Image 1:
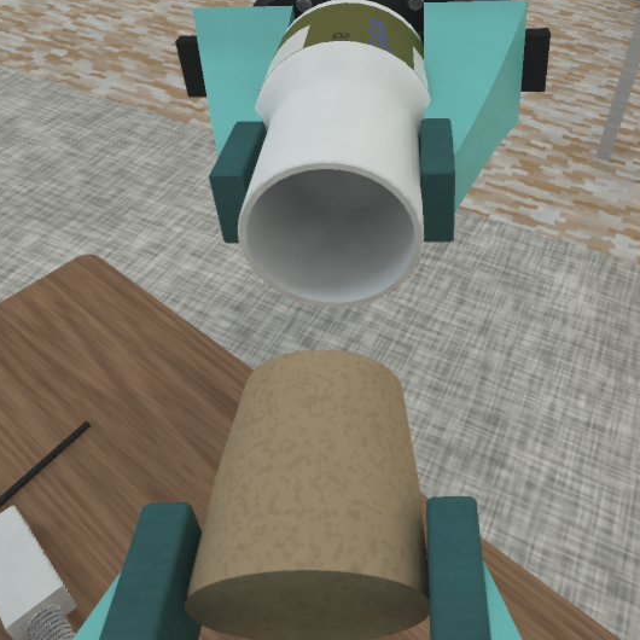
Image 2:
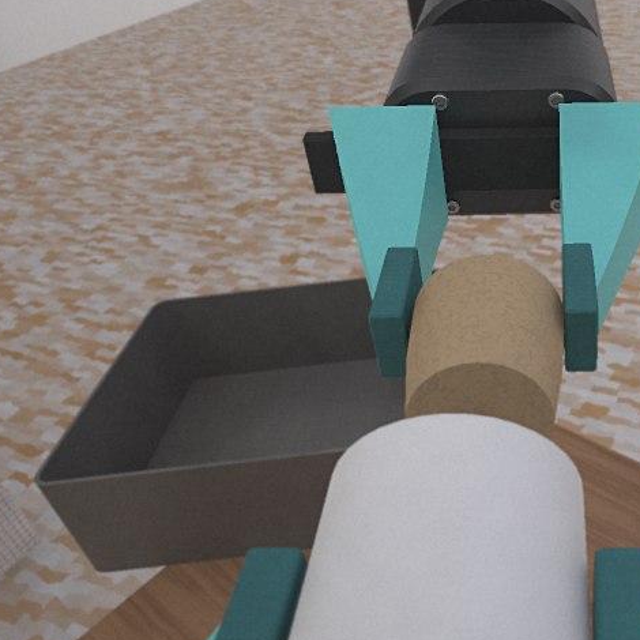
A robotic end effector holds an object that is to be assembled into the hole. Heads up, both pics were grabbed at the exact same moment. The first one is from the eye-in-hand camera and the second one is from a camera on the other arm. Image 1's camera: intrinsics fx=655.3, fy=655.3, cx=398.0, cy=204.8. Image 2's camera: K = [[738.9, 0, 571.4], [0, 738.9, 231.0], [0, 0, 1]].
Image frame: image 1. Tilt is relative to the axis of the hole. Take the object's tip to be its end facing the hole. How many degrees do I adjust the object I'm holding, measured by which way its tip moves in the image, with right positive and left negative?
2°
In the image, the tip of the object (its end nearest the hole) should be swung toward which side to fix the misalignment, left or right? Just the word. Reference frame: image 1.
right
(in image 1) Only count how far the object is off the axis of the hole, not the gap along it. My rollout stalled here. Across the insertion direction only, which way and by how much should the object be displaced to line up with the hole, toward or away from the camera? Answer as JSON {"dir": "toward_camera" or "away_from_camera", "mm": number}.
{"dir": "toward_camera", "mm": 15}
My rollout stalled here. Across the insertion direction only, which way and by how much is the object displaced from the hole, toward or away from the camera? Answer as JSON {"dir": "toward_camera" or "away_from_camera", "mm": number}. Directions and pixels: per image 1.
{"dir": "away_from_camera", "mm": 15}
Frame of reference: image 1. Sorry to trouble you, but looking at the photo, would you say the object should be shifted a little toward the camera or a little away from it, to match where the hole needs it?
toward
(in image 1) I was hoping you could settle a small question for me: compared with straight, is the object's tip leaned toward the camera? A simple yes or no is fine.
Yes
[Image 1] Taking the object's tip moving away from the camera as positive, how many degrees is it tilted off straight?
-9°
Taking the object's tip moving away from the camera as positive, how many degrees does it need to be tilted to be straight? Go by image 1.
9°
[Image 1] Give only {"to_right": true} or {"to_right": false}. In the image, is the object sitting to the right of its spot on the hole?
{"to_right": true}
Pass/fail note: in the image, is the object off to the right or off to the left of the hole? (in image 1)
Off to the right
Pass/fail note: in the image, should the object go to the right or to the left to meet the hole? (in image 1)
To the left
